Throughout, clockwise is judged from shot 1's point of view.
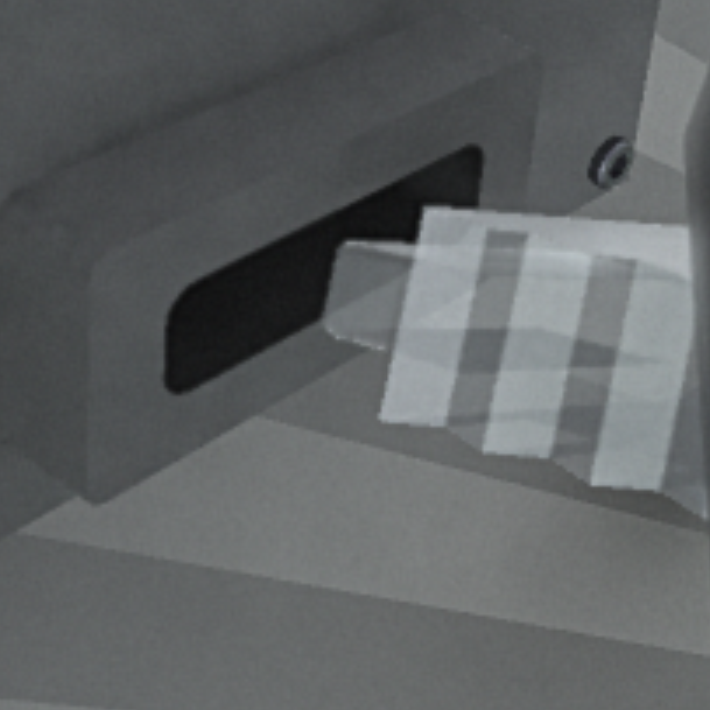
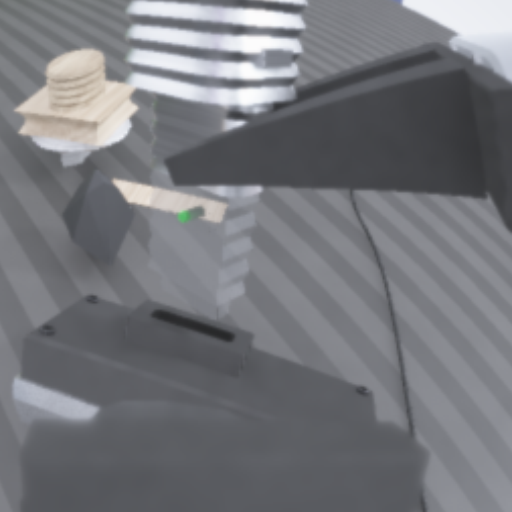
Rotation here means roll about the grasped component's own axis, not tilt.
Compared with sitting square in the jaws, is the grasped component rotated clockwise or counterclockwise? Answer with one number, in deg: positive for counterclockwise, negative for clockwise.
-27
